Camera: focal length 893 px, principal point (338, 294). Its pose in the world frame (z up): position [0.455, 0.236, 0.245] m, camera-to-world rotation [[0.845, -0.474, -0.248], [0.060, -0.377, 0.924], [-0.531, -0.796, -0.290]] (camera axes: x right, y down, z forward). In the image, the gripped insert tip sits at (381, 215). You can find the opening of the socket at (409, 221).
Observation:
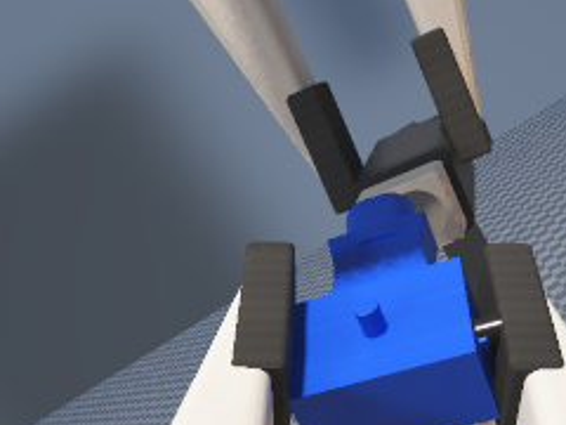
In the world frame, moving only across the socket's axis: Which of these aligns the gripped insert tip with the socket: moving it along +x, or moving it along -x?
+x
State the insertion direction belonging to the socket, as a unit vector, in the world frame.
[0.06, 1.00, -0.06]
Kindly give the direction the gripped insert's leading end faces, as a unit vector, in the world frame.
[0.11, 0.95, 0.28]
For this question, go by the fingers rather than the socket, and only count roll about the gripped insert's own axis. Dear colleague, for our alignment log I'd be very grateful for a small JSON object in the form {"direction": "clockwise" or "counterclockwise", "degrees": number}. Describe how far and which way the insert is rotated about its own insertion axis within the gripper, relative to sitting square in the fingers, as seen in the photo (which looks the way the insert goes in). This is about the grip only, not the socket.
{"direction": "counterclockwise", "degrees": 21}
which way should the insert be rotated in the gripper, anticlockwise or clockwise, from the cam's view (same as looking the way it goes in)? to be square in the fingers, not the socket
clockwise
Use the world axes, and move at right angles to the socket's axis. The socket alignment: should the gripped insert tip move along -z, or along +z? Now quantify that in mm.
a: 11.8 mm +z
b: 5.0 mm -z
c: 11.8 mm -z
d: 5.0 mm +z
b
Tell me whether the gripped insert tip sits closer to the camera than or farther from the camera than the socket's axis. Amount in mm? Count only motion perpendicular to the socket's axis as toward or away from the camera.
2.8 mm closer
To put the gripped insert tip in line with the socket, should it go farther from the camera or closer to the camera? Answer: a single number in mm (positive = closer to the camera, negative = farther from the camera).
-2.8
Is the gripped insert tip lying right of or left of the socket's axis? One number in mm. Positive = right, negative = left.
-4.3
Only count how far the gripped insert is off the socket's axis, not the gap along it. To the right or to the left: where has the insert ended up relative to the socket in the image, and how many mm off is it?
To the left, 4.3 mm
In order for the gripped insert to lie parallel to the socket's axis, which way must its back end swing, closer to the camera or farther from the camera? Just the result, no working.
Closer
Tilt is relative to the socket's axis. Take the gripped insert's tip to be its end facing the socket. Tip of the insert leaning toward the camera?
Yes
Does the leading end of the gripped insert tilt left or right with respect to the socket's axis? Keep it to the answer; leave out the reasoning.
Left
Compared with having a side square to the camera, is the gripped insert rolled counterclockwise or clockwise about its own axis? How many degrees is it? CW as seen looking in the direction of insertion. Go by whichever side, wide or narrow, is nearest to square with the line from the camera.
15 degrees counterclockwise
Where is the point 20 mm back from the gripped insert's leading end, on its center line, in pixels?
(387, 306)
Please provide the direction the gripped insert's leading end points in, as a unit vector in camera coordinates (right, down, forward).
[0.00, -0.63, 0.78]
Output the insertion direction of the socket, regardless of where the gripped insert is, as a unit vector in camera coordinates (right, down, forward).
[0.14, -0.36, 0.92]
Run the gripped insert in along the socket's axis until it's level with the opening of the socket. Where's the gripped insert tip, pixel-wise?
(387, 196)
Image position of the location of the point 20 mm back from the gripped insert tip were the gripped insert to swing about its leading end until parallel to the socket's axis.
(364, 261)
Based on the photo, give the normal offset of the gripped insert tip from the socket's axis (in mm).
5.1
